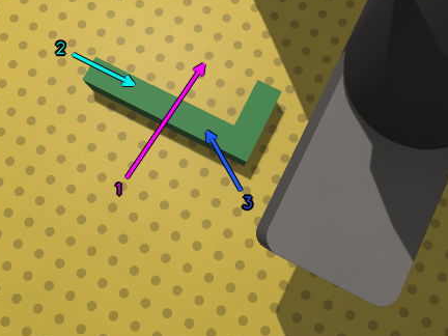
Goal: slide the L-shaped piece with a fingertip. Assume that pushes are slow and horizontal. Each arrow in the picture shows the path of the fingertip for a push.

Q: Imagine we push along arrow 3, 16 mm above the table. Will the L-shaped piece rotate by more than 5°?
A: Yes
